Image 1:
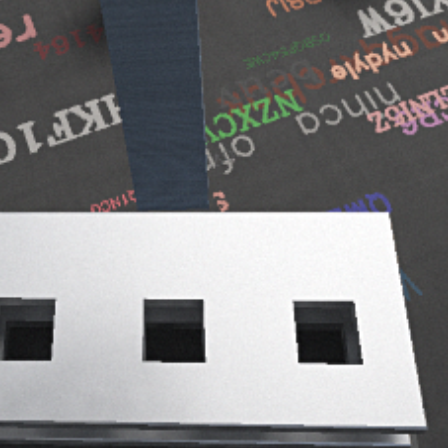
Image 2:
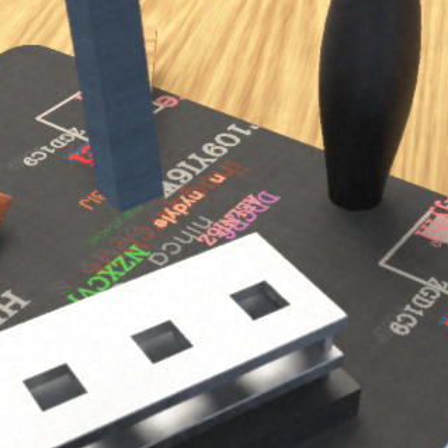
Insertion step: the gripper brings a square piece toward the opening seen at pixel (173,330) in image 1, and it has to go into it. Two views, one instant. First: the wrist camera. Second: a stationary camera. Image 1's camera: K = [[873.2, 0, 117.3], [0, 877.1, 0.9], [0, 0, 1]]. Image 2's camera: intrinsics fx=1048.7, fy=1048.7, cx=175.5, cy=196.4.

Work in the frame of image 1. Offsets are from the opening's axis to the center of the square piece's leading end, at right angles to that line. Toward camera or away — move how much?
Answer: 15.6 mm toward the camera.
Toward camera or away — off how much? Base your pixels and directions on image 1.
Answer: 15.6 mm away from the camera.
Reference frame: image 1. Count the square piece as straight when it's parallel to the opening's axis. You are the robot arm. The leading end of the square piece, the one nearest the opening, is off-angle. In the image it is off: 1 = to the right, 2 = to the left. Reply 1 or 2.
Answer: 1
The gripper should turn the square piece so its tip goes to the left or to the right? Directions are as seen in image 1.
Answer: So the tip goes to the left.
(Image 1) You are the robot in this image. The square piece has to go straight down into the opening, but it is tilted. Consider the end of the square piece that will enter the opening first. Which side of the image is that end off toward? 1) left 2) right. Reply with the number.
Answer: 2
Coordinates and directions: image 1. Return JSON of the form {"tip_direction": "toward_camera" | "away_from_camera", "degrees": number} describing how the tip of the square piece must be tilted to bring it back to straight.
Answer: {"tip_direction": "away_from_camera", "degrees": 4}
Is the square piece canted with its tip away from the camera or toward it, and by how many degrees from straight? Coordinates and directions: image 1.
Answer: Tip toward the camera, 4°
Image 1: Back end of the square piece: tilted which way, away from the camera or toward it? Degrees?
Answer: Away from the camera, 4°
